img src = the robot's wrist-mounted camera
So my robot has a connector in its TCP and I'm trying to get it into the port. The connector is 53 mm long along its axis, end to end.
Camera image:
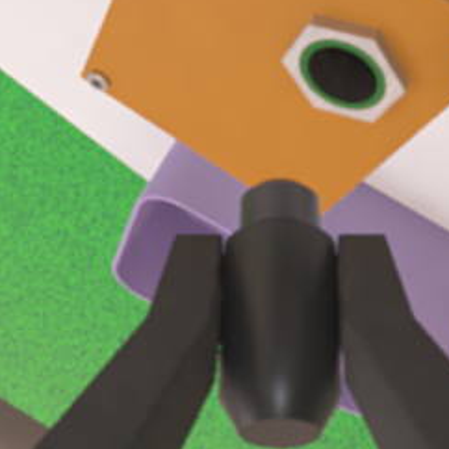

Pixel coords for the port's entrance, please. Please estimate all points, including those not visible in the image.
x=342, y=75
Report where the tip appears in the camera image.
x=280, y=194
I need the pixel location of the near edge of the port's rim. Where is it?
x=354, y=52
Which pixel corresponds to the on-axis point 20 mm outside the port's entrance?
x=309, y=138
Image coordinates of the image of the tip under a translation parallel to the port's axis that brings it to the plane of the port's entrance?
x=342, y=75
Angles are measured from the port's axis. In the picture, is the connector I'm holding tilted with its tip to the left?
Yes
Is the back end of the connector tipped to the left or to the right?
right
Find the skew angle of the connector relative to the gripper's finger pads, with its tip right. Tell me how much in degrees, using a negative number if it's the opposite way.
0.0
